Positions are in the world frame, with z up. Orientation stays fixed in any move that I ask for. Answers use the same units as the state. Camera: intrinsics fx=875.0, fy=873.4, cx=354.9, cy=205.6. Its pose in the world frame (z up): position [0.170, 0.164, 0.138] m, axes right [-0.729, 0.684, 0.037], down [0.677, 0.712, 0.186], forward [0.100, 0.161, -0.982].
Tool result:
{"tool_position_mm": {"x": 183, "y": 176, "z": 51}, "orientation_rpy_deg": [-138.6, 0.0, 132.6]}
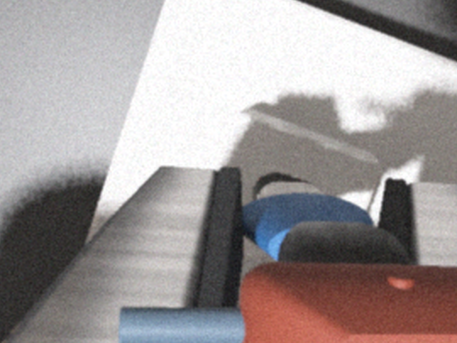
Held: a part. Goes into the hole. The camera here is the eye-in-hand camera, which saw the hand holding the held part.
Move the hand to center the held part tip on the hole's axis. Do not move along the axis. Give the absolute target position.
{"x": 184, "y": 177, "z": 51}
